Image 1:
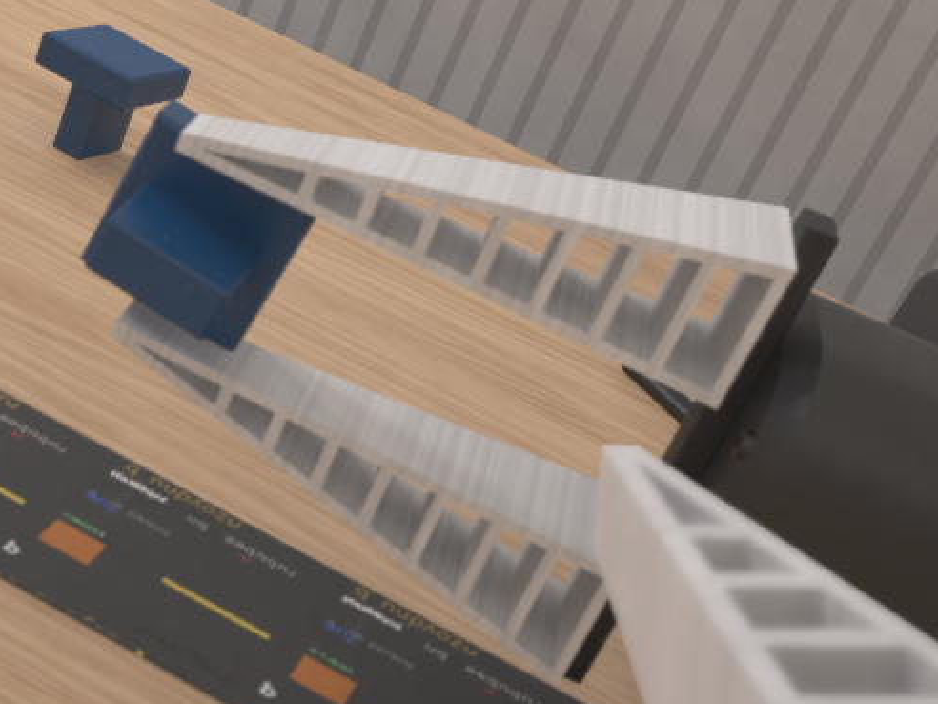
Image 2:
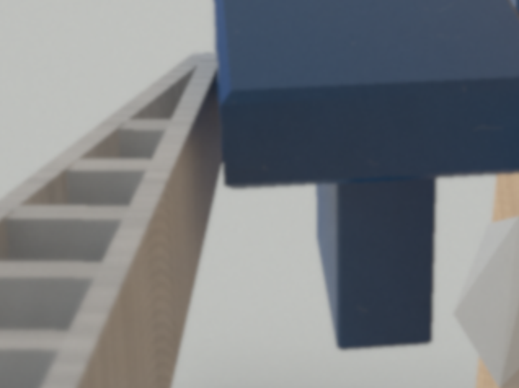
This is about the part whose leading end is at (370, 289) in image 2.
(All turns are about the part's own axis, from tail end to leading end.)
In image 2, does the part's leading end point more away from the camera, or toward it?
Away
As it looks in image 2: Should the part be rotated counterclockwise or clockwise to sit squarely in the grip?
Clockwise
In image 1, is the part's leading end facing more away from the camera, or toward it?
Toward
